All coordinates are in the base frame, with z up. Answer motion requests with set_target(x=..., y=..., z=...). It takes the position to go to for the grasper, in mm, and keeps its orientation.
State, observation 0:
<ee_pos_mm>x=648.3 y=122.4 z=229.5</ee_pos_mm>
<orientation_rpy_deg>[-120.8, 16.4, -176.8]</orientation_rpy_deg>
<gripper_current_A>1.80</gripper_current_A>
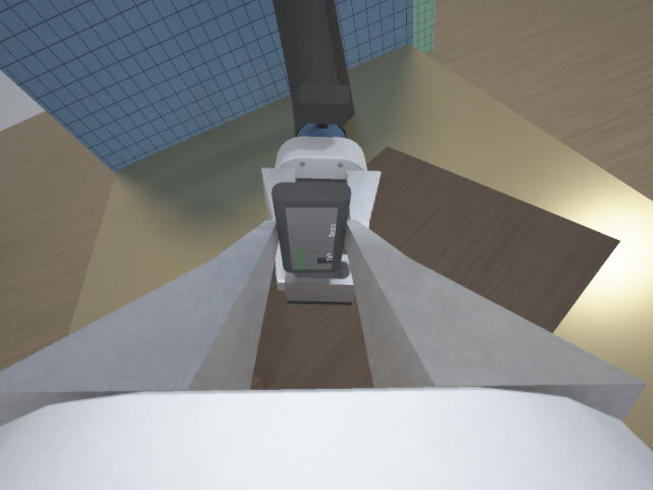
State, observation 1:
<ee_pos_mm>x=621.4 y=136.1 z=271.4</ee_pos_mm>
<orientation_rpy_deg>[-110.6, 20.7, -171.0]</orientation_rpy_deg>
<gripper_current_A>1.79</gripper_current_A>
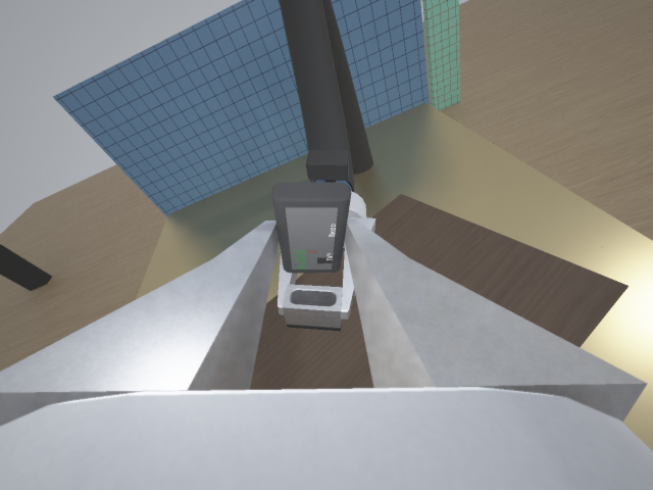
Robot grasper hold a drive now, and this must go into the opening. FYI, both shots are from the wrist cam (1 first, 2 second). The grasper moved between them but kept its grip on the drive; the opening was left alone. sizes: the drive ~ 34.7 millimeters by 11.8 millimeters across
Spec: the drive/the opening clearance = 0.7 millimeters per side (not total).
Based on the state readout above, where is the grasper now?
x=621.4 y=136.1 z=271.4
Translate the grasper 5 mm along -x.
set_target(x=616.4, y=136.1, z=271.4)
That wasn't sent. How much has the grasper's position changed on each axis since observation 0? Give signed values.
x=-26.9 y=13.7 z=41.9
